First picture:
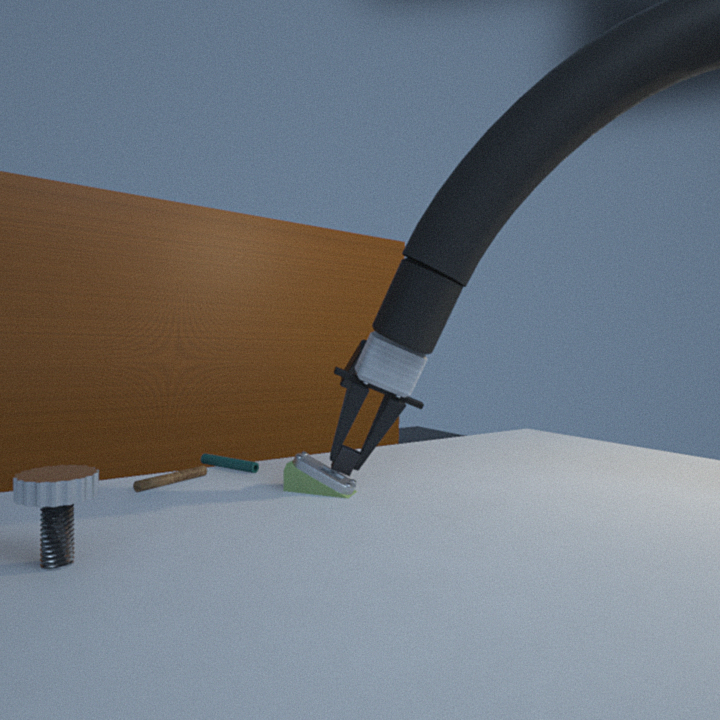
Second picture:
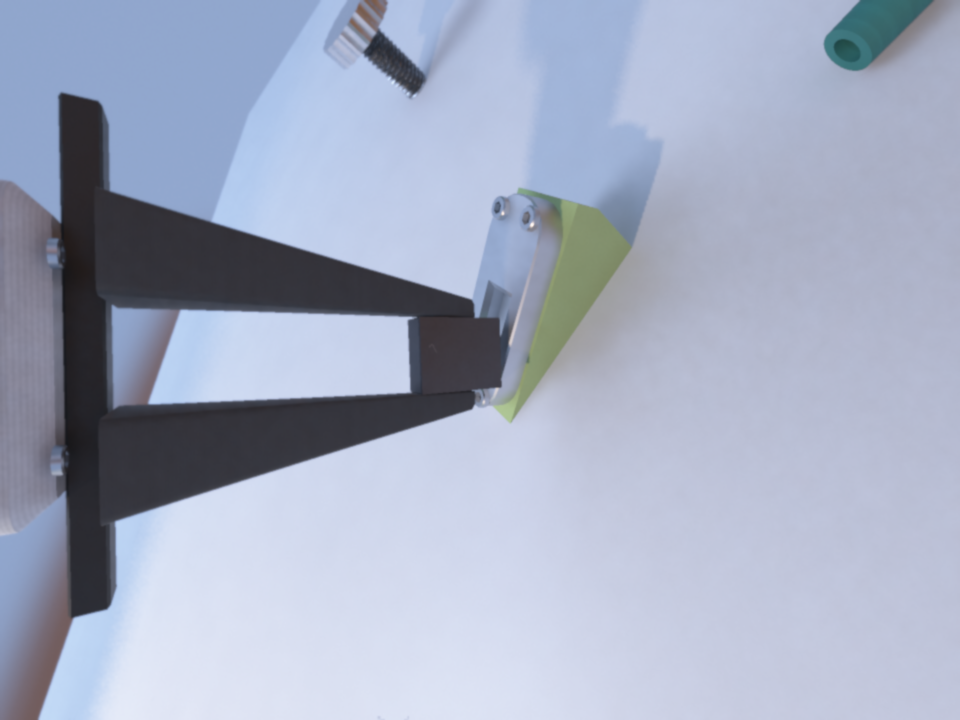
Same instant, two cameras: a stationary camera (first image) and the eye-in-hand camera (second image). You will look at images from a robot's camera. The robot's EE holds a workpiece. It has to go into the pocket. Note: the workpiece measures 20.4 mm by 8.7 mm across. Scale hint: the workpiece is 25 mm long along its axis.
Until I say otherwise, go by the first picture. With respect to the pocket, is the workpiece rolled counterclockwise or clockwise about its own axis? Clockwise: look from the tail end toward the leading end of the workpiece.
Counterclockwise

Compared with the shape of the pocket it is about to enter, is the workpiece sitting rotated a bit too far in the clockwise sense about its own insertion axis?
No

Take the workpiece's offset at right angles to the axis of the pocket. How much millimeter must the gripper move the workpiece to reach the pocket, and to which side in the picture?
6.9 mm to the left

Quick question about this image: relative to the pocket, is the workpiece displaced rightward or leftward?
It's displaced rightward.

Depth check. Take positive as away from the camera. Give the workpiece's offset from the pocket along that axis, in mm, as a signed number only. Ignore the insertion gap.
+7.9

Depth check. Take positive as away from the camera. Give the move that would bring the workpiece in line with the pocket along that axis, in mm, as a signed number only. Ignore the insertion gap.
-7.9

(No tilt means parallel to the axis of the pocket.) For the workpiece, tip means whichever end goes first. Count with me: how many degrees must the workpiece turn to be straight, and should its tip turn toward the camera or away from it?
4 degrees, toward the camera.

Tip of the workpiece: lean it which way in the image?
Right

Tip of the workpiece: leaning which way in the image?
Left
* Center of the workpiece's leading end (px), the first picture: (340, 470)
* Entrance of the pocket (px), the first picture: (331, 472)
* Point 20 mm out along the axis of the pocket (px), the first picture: (339, 454)
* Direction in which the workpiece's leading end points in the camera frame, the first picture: [-0.44, 0.87, 0.23]
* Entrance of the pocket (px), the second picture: (489, 325)
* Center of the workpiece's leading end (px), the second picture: (493, 352)
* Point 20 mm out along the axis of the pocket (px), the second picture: (432, 323)
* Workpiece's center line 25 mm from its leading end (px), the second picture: (414, 355)
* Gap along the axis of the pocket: 2.8 mm
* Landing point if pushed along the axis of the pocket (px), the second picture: (501, 352)
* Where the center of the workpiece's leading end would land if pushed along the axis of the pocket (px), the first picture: (338, 473)

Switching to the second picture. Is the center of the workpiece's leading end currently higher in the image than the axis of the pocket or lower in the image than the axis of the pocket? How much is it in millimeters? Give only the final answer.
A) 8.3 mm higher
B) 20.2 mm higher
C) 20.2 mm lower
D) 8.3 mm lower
D
